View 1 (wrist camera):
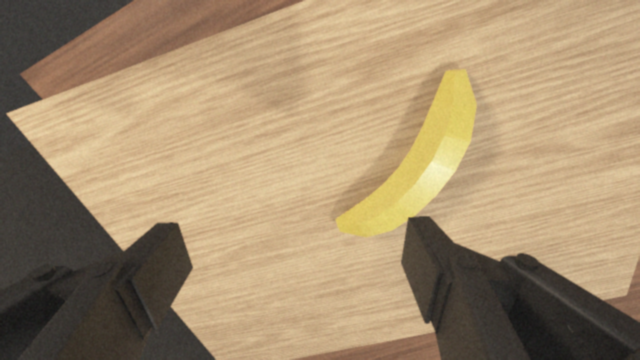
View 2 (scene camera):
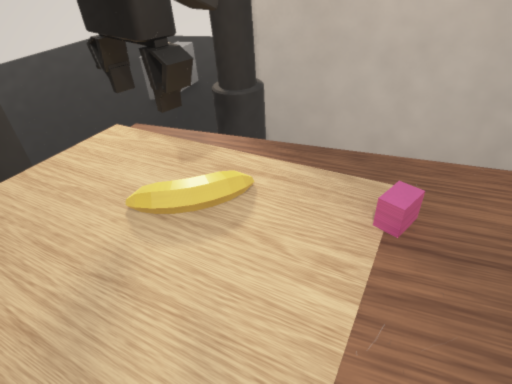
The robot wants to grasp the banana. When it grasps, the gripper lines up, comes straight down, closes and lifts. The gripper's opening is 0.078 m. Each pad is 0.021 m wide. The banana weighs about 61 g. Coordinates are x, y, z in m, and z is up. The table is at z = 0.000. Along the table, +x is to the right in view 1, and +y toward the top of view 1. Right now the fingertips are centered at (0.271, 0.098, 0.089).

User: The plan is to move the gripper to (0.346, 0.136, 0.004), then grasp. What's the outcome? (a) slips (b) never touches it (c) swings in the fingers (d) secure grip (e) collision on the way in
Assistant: d

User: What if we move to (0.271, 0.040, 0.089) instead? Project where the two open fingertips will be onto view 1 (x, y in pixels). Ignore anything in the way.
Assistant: (216, 343) and (385, 340)

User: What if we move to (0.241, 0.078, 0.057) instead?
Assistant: (166, 233) and (320, 230)

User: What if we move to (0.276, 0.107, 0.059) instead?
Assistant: (225, 185) and (398, 180)
